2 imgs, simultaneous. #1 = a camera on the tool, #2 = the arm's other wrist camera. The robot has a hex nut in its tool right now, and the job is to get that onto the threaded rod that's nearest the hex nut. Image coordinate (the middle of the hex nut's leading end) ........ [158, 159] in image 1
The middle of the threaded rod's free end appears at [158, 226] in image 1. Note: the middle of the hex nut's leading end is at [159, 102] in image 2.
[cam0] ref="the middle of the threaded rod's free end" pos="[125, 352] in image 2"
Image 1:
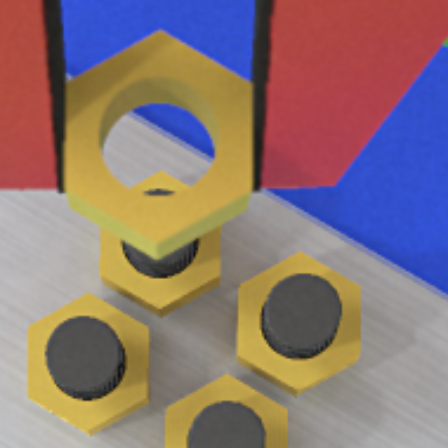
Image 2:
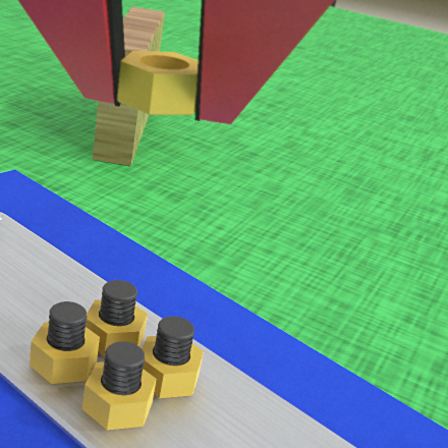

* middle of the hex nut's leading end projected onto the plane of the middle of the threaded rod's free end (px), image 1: [171, 274]
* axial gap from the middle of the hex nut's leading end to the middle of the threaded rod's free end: 49 mm
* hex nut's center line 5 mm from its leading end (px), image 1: [158, 142]
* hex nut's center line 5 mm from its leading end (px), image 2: [163, 73]
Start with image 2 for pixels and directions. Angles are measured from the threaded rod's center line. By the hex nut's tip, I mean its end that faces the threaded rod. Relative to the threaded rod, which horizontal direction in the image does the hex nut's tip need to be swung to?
Left
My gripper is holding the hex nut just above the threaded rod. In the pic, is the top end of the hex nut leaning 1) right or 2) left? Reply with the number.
2
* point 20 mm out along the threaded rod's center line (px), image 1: [152, 181]
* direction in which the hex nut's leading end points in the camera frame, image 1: [0.02, 0.03, 1.00]
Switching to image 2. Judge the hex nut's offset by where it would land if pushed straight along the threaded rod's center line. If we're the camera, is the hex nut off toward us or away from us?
away from us
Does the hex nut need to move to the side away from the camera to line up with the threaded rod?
No
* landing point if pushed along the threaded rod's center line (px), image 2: [125, 337]
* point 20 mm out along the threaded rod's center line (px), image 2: [138, 265]
